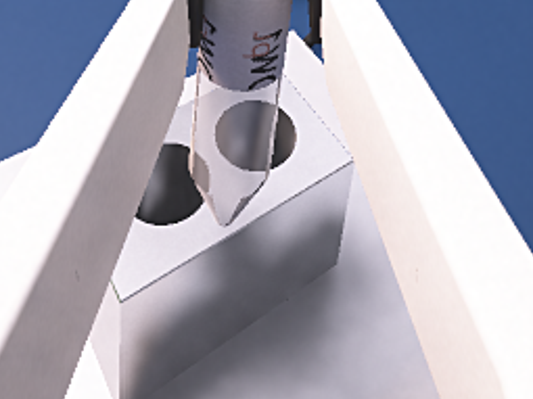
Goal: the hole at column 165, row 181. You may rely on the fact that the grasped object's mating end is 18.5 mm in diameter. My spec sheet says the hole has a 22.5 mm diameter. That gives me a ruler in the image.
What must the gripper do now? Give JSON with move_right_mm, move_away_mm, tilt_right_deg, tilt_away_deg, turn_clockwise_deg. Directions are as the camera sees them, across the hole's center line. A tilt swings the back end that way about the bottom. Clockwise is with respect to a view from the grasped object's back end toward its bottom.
{"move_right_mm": -14.6, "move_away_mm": 14.2, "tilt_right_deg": -1, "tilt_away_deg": -3, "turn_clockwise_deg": 0}

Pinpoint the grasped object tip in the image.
(224, 217)

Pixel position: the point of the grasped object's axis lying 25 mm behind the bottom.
(233, 133)

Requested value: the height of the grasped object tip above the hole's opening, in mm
7

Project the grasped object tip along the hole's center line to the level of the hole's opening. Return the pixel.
(222, 238)

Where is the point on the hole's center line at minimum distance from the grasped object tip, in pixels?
(166, 161)

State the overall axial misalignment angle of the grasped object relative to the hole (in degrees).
3.7
